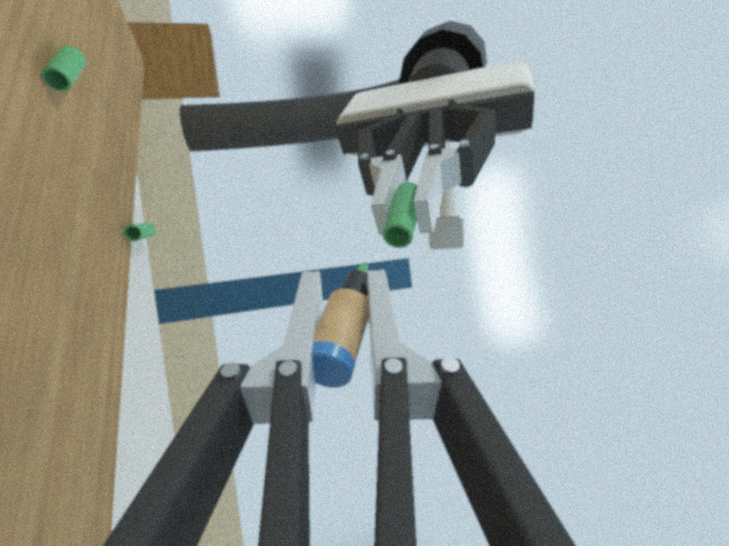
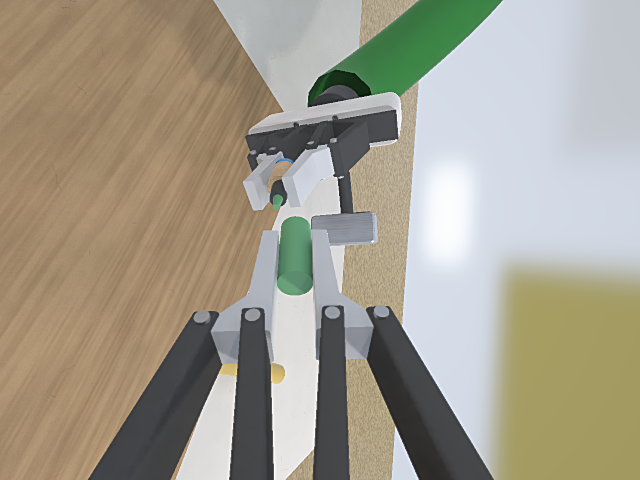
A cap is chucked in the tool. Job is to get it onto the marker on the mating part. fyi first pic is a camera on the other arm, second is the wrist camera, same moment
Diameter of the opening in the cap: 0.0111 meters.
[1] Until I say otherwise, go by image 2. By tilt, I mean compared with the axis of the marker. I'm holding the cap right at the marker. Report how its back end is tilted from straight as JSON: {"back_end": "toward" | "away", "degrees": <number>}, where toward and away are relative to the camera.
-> {"back_end": "away", "degrees": 6.2}

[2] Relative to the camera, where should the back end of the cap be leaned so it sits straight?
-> Toward the camera

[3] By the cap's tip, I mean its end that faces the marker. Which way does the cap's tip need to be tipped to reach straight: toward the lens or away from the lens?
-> Away from the lens, by 6.2°.

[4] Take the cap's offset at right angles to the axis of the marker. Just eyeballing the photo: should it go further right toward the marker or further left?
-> It should go further left.

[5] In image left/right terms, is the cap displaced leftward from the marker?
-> No

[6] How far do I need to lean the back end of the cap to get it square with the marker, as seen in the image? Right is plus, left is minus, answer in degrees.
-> -4.3°
